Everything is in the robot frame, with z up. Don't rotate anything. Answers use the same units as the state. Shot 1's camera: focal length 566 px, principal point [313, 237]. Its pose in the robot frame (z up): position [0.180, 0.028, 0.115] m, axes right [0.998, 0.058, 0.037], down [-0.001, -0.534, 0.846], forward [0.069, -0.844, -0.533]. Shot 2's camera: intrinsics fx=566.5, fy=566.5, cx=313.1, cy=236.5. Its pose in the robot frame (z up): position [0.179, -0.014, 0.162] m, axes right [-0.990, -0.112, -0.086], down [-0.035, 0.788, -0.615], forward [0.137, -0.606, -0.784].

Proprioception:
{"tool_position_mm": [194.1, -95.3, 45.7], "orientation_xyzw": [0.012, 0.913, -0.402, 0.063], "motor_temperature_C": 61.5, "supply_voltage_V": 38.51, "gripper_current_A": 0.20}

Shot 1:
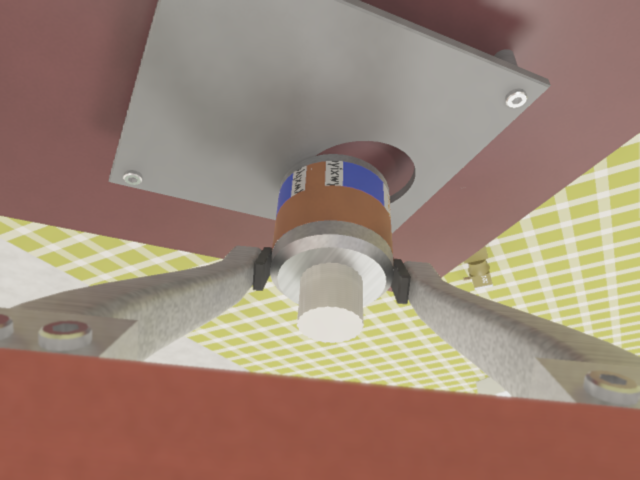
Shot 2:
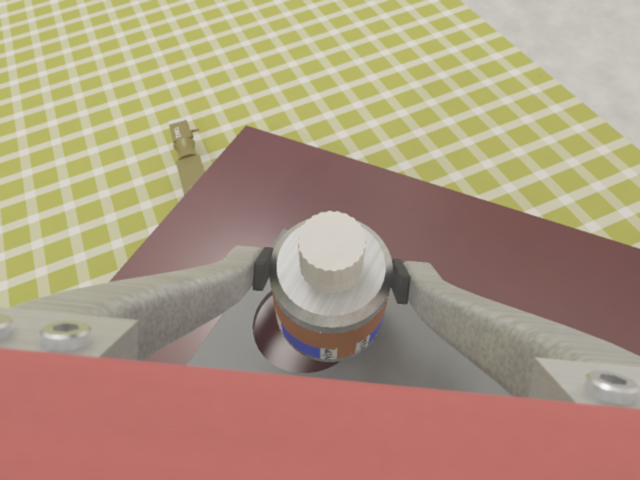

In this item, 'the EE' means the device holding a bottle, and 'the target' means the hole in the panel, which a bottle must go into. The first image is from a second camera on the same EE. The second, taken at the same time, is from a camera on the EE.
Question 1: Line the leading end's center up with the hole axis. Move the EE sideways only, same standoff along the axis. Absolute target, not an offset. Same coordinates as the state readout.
[200.6, -93.2, 45.7]
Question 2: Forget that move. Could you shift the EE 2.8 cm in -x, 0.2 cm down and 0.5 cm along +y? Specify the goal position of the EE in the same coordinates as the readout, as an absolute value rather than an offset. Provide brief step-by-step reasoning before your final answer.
Now at [194.1, -95.3, 45.7]
Move by [-28.0, 5.0, -2.0]
x: 194.1 - 28.0 = 166.1
y: -95.3 + 5.0 = -90.3
z: 45.7 - 2.0 = 43.7
Final answer: [166.1, -90.3, 43.7]
